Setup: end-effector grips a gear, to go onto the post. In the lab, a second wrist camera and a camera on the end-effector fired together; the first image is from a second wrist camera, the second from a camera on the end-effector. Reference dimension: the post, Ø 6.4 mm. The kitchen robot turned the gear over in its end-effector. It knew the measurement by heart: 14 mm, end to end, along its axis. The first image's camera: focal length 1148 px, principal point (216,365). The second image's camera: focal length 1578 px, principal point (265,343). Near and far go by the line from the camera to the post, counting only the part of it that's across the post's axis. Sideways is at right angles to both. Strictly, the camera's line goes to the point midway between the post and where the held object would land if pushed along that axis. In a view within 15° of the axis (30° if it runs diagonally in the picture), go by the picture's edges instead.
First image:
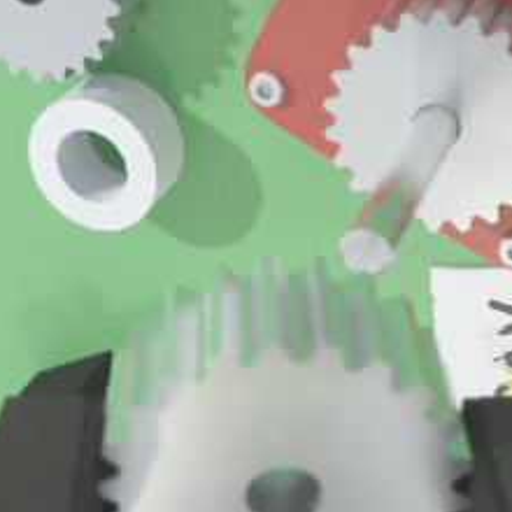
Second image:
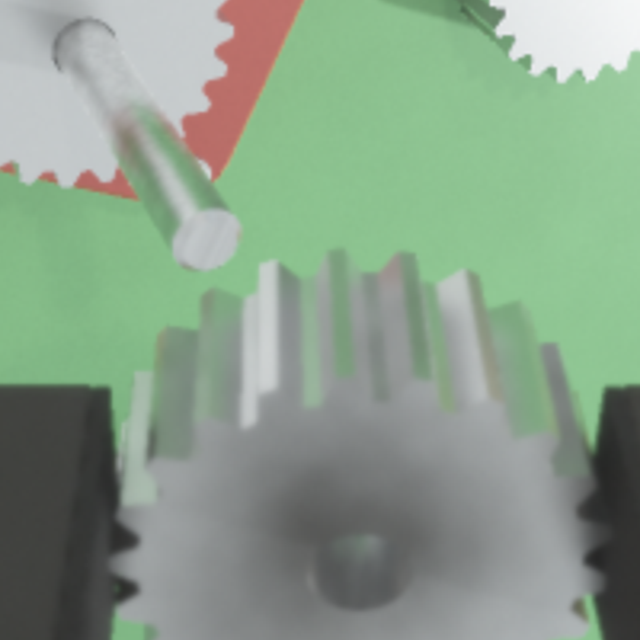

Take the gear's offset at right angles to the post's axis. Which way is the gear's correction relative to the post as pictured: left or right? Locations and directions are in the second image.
Left
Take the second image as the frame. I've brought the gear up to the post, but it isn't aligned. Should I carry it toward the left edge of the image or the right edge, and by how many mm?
The left edge, 1 mm
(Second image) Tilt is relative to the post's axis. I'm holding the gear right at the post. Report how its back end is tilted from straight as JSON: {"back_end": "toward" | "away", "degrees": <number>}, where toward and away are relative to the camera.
{"back_end": "toward", "degrees": 10.6}
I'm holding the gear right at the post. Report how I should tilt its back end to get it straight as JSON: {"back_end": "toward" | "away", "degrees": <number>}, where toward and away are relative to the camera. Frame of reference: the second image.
{"back_end": "away", "degrees": 10.6}
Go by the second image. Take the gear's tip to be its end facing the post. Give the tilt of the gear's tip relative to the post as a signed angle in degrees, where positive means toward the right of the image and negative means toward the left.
+18.6°
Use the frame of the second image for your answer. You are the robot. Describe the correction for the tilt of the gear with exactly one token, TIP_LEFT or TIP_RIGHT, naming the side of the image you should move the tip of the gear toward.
TIP_LEFT
